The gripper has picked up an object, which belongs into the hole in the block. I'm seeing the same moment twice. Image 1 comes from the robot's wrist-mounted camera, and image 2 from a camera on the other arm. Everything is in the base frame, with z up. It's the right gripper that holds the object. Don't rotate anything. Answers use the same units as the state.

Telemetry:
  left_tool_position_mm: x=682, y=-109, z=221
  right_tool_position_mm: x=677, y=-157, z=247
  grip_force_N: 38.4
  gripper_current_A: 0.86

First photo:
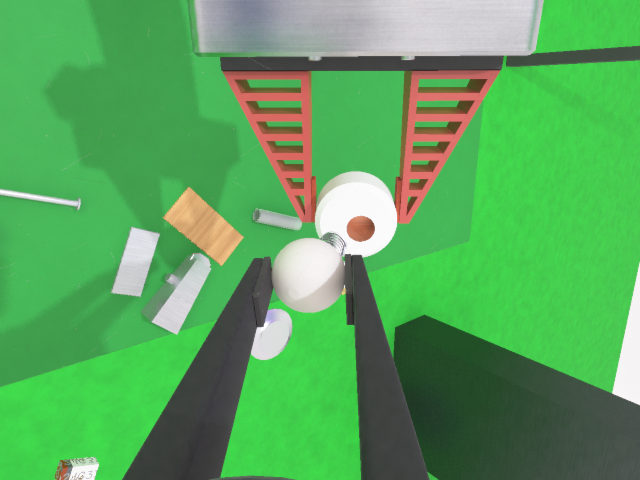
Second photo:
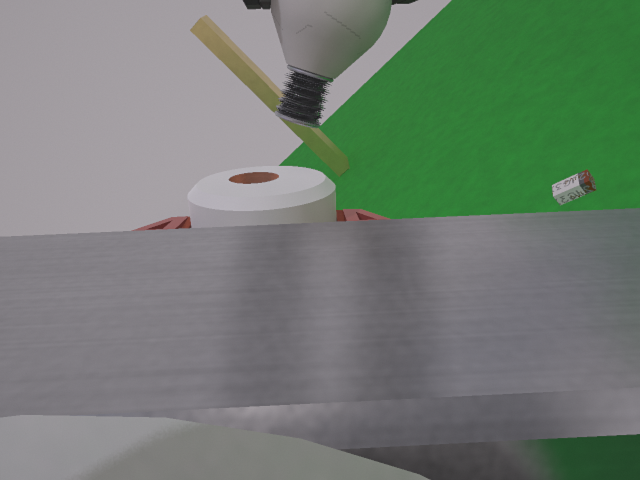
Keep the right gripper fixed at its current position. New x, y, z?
x=677, y=-157, z=247
